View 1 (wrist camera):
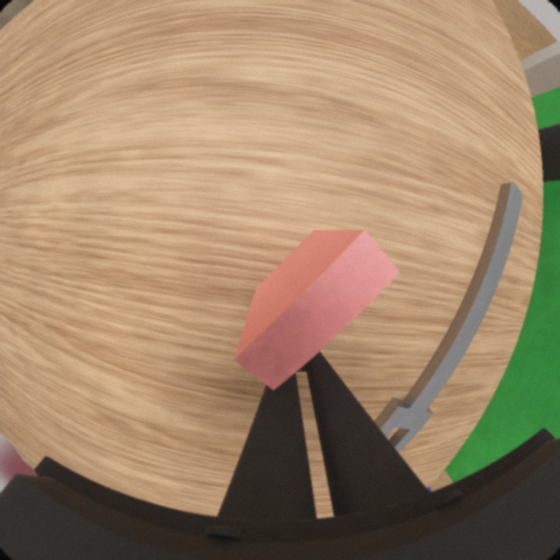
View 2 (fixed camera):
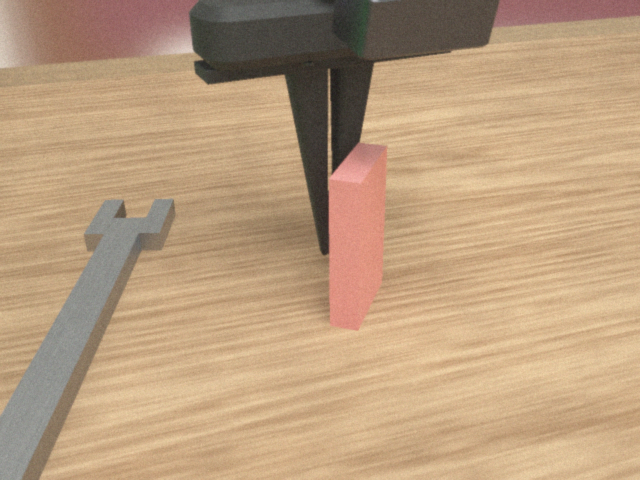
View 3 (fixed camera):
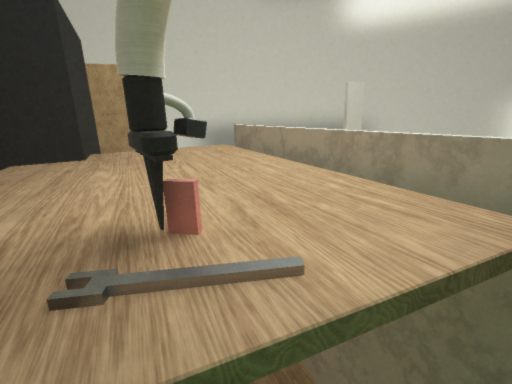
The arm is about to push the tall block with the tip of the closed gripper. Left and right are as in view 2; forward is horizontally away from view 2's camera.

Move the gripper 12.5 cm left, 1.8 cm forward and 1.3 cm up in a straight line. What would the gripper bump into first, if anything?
Nothing
